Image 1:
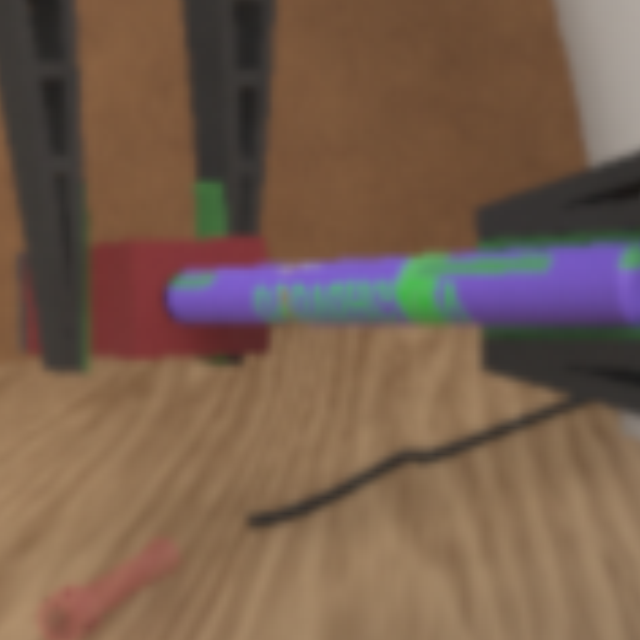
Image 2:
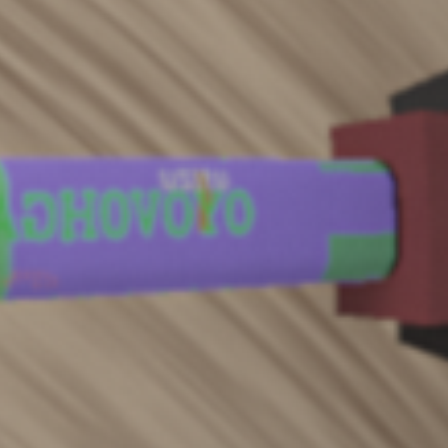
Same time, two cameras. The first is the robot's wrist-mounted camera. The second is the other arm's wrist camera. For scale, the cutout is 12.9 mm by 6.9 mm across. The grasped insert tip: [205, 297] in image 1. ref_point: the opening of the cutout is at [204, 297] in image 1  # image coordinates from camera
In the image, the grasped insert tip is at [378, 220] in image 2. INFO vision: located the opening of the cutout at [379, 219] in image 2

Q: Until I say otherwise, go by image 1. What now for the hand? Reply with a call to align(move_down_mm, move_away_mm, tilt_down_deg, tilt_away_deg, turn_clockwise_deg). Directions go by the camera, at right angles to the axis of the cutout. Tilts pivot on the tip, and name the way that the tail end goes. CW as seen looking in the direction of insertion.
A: align(0.0, -0.1, 0, 0, 0)
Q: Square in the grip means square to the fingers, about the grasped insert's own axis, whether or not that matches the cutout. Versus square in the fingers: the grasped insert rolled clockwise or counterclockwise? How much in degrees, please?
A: 0°
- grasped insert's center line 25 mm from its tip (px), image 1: [314, 294]
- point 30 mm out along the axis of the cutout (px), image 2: [165, 225]
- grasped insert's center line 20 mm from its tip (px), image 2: [243, 223]
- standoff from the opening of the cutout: 0.2 mm
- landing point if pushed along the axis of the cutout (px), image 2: [379, 220]
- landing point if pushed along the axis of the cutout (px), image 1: [204, 297]
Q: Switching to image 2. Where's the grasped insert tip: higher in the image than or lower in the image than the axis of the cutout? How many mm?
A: 0.1 mm lower
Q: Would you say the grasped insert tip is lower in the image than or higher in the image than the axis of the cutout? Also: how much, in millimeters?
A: 0.1 mm lower
